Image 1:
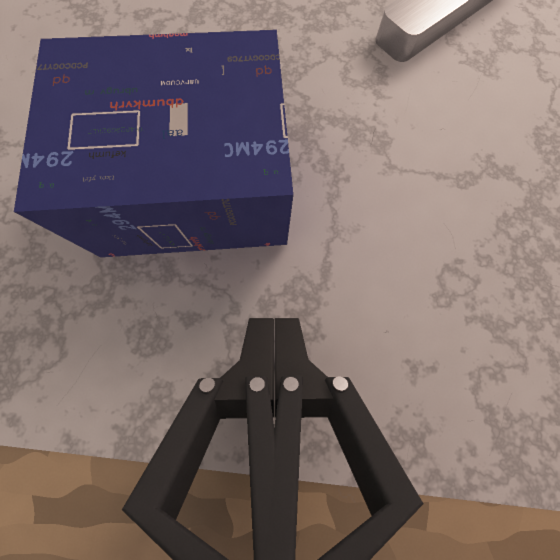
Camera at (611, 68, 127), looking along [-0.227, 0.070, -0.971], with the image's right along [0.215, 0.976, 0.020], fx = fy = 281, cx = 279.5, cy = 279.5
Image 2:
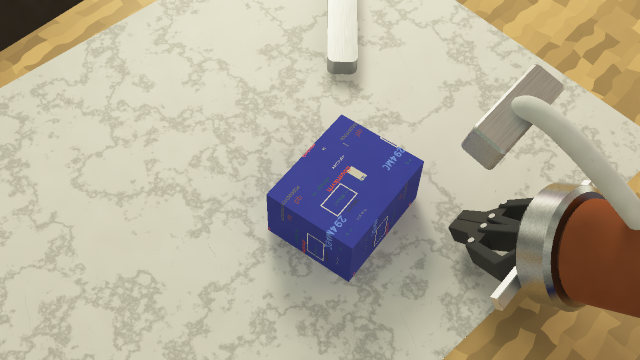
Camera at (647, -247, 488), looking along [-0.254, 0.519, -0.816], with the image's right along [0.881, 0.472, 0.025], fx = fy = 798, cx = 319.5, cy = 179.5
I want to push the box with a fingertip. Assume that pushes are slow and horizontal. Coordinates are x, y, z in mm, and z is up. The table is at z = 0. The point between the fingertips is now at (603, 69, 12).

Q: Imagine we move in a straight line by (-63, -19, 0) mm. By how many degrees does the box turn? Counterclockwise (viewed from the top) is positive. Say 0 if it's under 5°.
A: 0
